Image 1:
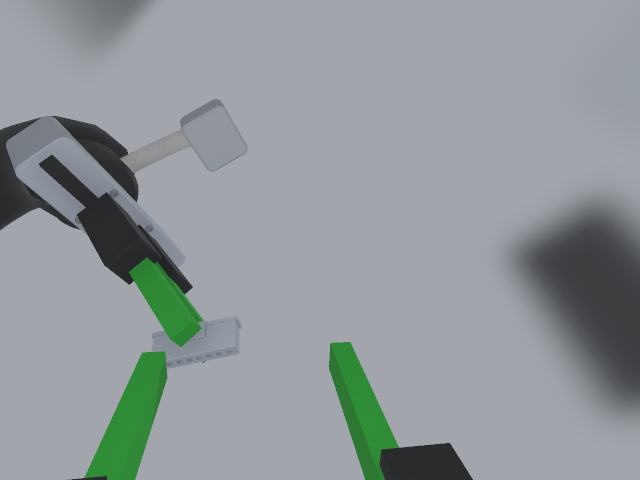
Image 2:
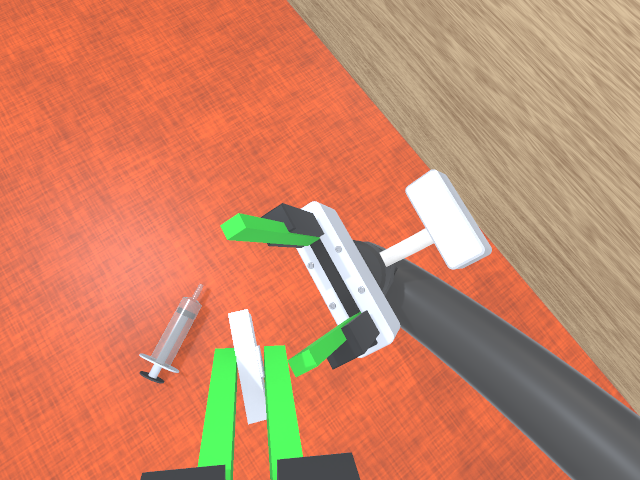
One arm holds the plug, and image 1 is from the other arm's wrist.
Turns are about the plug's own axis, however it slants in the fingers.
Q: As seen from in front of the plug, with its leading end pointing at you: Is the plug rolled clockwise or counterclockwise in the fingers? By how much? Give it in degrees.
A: 11° clockwise
